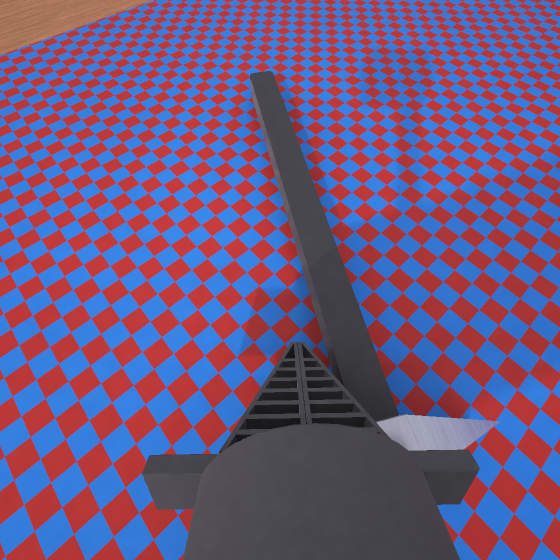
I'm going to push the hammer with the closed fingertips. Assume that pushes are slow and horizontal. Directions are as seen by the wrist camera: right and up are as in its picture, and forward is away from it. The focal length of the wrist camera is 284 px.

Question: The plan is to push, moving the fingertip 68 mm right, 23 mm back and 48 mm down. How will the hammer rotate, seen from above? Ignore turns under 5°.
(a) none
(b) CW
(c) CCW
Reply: c

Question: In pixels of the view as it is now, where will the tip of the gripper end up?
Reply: [473, 487]
